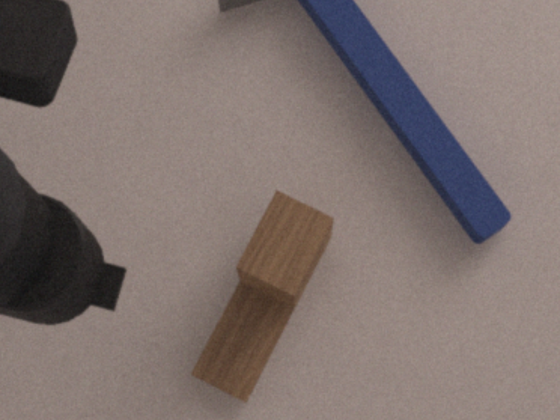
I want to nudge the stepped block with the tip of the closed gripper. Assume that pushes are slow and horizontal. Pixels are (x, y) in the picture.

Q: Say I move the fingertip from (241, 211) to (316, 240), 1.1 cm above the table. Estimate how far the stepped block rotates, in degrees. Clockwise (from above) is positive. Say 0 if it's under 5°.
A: 43
